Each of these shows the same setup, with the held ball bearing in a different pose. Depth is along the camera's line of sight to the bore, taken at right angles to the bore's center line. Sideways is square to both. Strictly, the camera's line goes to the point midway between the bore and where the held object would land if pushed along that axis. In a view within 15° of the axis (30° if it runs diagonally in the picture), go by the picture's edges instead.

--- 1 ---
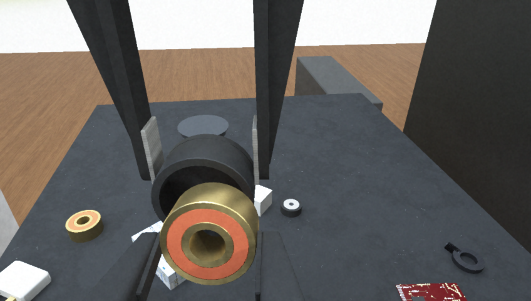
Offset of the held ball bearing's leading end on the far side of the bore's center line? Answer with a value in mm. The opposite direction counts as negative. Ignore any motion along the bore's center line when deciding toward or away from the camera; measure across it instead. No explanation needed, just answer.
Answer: 2

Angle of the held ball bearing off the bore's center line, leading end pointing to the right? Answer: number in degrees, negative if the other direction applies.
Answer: 4

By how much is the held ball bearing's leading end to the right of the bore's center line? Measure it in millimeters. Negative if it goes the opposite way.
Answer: 8

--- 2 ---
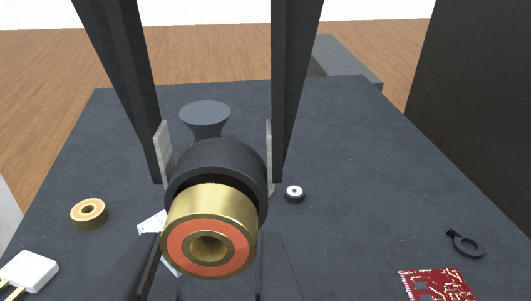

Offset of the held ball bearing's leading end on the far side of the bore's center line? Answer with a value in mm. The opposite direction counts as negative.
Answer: 0

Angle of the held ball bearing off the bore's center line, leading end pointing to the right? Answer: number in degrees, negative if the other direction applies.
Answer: 0

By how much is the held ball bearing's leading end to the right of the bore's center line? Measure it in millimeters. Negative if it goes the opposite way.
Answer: 0

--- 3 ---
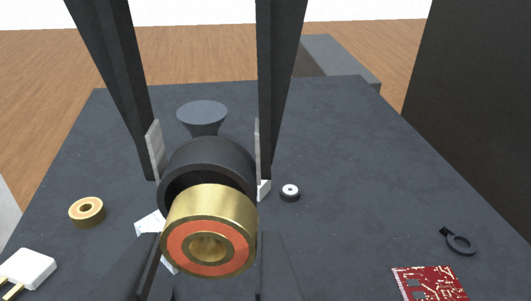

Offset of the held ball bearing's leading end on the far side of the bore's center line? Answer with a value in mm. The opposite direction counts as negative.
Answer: -3

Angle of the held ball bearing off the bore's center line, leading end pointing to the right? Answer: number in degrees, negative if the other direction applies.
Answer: 1

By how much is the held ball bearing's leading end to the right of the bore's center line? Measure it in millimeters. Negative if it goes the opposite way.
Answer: 5

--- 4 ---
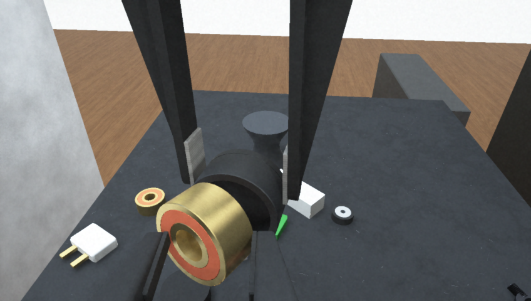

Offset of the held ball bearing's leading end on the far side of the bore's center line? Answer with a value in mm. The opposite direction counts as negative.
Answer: -8

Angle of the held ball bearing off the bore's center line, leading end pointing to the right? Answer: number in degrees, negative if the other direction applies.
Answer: 19

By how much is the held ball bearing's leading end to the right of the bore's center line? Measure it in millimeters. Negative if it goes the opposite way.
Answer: -4

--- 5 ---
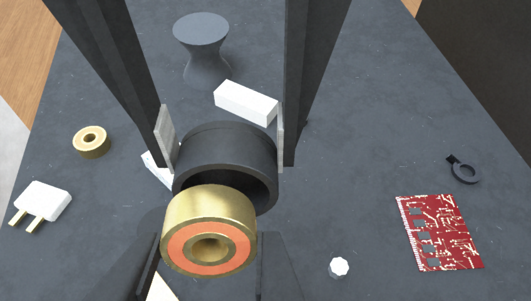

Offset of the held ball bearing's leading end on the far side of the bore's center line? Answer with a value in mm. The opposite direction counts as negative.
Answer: 5

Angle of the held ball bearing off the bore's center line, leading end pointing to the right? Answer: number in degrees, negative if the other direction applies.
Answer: -3

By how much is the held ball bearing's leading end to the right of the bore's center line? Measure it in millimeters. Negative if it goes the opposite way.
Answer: -5

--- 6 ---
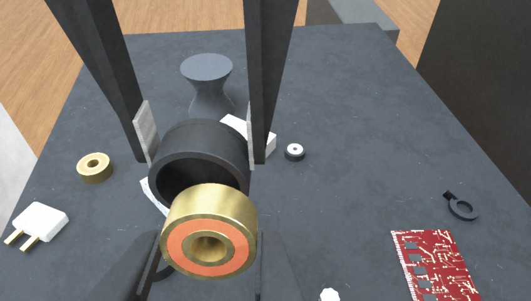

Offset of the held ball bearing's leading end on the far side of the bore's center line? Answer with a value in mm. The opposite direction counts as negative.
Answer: 0

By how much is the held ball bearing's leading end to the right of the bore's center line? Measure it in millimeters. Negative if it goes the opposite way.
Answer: 10

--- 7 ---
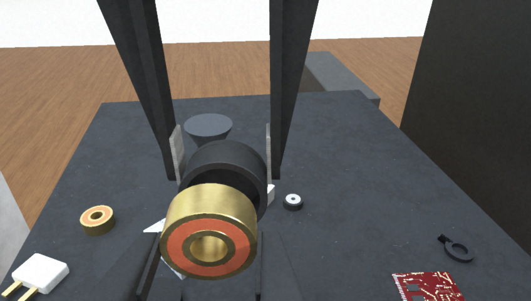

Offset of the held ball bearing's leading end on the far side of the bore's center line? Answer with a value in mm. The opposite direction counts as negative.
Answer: -11

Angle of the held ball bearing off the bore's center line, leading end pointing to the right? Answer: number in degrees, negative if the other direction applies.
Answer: -4

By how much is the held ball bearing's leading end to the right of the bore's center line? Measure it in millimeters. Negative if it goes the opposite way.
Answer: -3

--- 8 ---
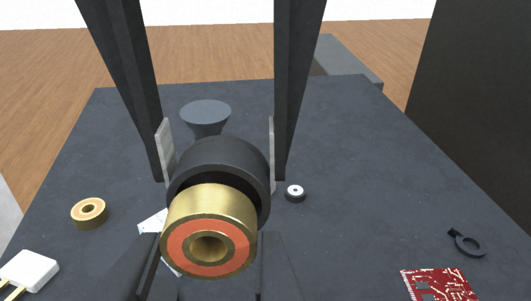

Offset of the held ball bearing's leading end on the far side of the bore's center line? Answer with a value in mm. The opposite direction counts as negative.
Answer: 2

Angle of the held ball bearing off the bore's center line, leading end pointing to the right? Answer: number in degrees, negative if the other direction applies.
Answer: -2

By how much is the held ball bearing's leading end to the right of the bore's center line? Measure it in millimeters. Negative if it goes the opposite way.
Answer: -1
